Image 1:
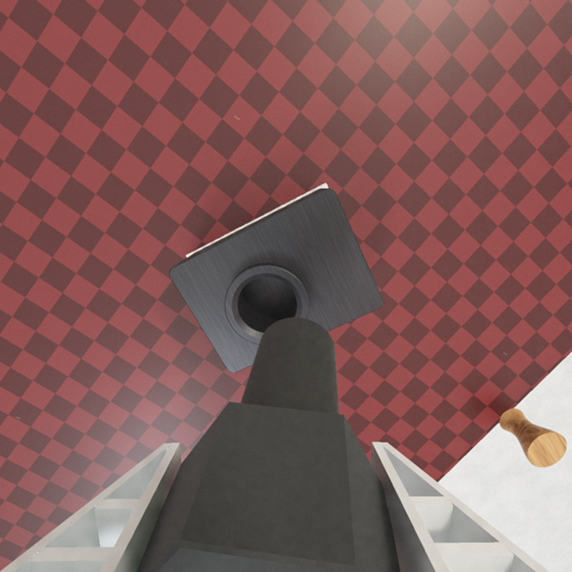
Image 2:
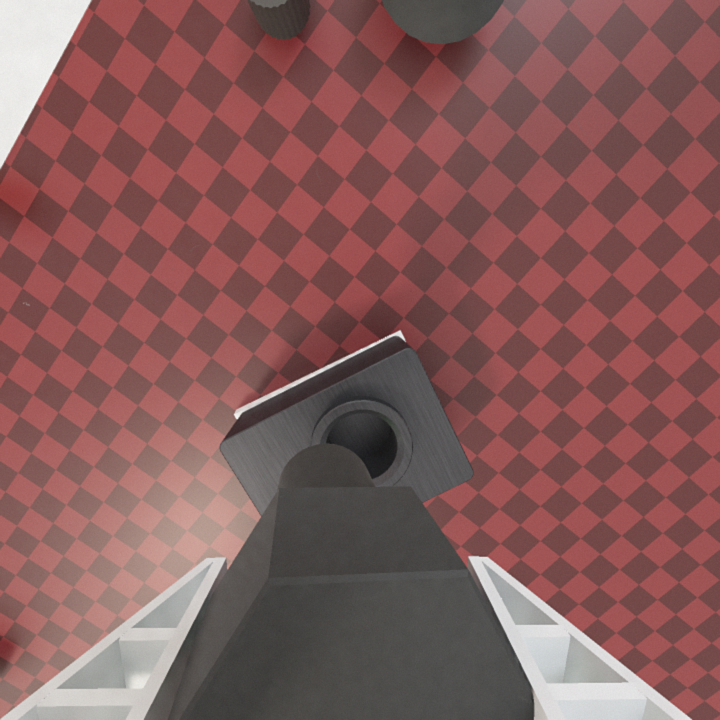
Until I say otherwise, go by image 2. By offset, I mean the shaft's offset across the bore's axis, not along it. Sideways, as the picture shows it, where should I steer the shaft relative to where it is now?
Further right
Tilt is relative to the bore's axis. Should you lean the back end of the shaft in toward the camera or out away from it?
away
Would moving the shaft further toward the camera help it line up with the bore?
No
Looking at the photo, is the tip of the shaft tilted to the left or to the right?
To the left.
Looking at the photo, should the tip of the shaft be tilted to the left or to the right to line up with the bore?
To the right.
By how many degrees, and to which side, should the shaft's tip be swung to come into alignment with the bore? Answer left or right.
5.3 degrees, right
